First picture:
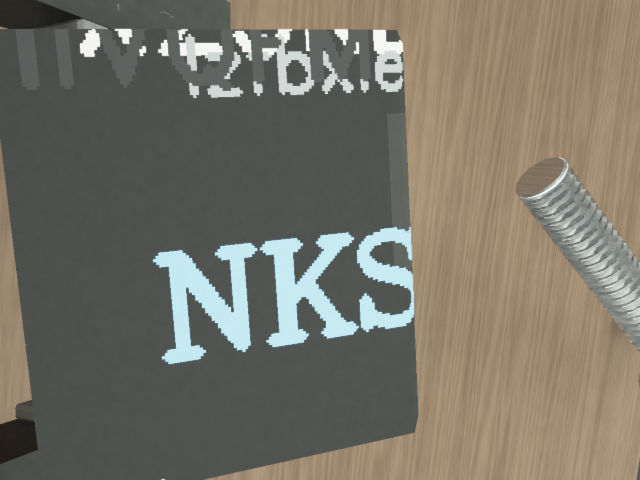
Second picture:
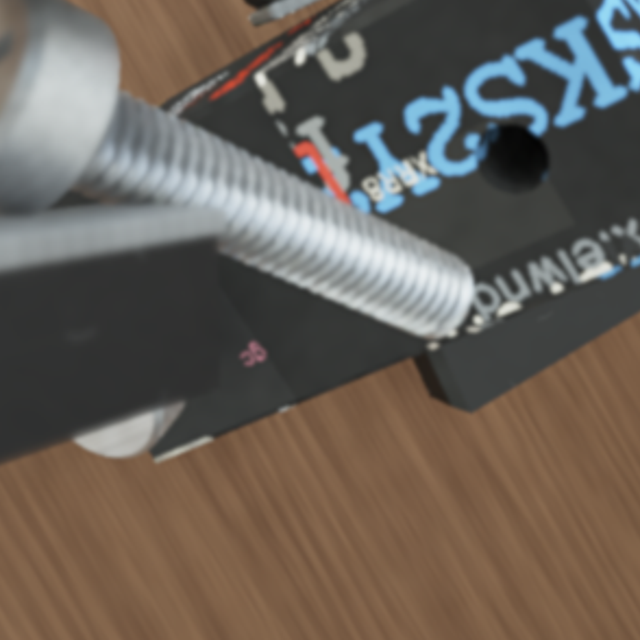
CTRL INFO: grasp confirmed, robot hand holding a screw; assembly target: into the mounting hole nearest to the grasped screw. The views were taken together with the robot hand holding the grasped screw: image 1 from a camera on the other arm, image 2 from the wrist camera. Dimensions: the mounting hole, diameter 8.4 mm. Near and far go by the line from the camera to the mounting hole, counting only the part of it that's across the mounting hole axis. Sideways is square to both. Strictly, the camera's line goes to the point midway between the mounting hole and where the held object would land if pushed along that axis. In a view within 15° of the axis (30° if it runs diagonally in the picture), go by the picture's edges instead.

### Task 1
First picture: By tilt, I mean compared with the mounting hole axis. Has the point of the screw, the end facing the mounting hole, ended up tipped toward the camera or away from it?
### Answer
Toward the camera
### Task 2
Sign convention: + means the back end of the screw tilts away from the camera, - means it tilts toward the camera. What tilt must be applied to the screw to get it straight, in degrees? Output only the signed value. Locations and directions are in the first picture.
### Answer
-9.3
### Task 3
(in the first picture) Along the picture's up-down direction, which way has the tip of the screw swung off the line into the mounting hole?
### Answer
Upward
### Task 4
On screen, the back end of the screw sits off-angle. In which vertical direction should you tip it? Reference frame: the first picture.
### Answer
Up
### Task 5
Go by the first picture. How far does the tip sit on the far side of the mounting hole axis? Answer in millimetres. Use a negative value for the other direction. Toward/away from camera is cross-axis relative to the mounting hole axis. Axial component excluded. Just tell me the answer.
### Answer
0.4
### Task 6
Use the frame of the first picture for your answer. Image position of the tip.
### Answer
(539, 175)
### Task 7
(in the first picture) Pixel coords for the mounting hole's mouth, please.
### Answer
(348, 204)
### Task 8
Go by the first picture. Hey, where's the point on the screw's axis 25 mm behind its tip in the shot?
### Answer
(628, 295)
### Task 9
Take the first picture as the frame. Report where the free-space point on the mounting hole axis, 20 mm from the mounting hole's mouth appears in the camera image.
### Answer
(490, 191)
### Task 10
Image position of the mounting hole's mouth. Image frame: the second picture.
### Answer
(512, 158)
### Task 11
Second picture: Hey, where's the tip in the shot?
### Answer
(440, 297)
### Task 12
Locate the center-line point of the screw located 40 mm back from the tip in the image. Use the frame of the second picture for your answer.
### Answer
(93, 137)
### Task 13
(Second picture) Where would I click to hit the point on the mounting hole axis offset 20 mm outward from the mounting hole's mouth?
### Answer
(461, 242)
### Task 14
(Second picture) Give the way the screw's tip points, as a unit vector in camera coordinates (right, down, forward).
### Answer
[0.62, 0.35, 0.70]
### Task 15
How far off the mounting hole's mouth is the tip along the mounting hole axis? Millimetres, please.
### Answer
28.2 mm
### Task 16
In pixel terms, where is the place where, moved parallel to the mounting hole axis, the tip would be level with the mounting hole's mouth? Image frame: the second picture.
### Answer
(514, 171)
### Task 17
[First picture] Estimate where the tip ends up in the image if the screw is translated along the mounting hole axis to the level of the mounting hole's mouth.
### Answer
(346, 192)
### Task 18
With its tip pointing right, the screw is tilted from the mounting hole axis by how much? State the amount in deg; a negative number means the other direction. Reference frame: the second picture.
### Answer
42.2
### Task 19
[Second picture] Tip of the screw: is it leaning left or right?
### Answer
Right.
